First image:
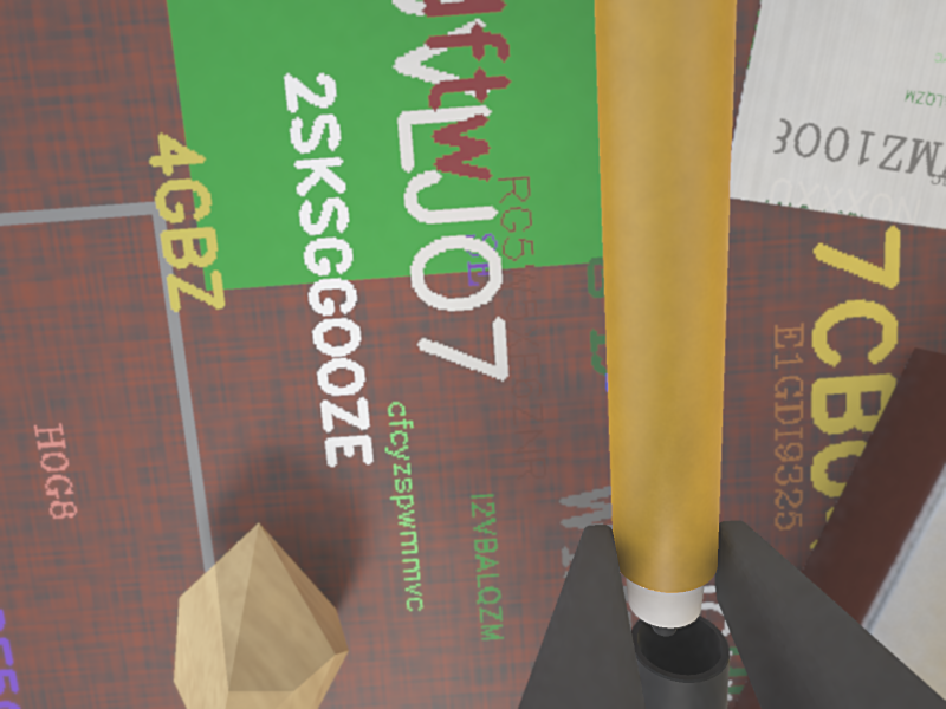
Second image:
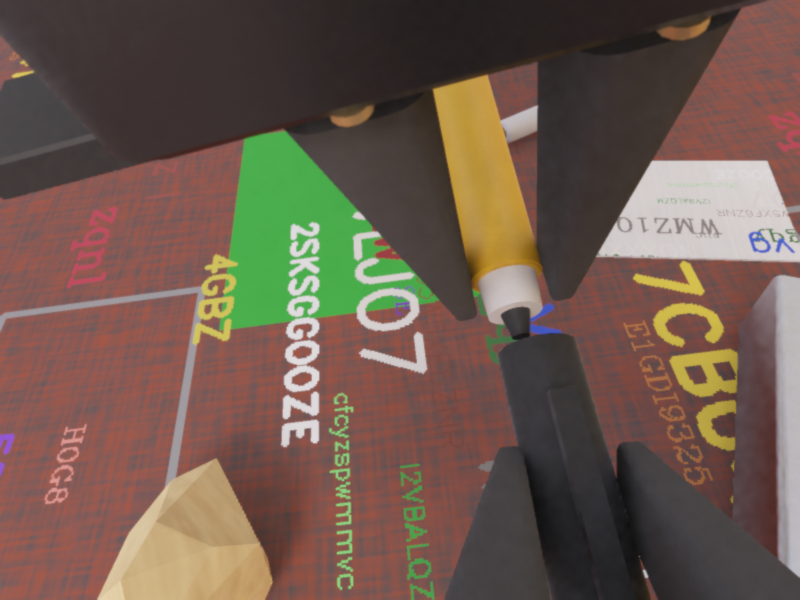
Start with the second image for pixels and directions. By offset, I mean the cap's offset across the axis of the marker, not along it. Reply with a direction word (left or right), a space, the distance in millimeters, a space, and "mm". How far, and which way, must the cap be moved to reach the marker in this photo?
left 2 mm
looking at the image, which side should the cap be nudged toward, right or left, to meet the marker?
left
